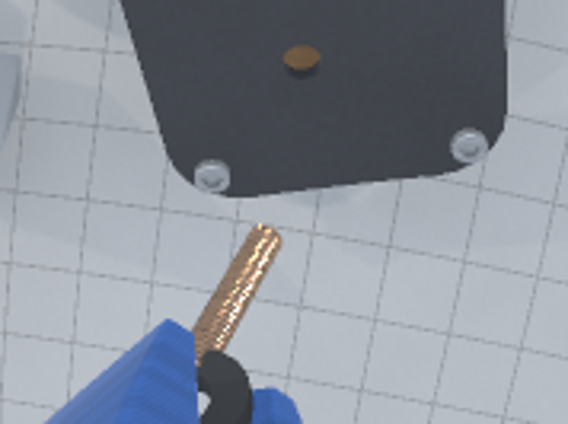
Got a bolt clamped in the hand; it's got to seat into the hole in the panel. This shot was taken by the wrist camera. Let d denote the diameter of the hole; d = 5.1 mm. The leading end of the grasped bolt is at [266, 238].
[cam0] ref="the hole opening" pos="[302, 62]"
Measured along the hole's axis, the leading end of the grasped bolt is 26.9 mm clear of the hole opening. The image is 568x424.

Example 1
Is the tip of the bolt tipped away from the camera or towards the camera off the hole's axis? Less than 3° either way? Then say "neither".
away
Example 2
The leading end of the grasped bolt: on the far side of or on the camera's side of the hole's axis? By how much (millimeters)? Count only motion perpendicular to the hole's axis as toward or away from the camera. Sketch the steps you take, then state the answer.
Tip at [266, 238], hole at [302, 62]
Gap along the axis ≈ 26.9 mm
Pushed straight in, it lands at [263, 107]
Its miss has a component of 42.9 px away from the camera
Scale that way ≈ 6.35 px/mm
Offset = 42.9 / 6.35 = 6.8 mm
Answer: 6.8 mm to the far side
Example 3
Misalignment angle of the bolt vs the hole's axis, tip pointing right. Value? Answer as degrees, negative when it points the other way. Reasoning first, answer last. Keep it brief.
Tip at [266, 238]
20 mm back along its center line: [202, 350]
If it were straight, that would be at [269, 372]
The difference has a component of 65.2 px left
At about 10.22 px/mm, that's 65.2 / 10.22 = 6.4 mm
Its tail end leans asin(6.4 / 20) = 19° that way, so its tip points right
Answer: 19
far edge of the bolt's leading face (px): [266, 252]
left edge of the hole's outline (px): [282, 63]
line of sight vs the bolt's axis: 39°
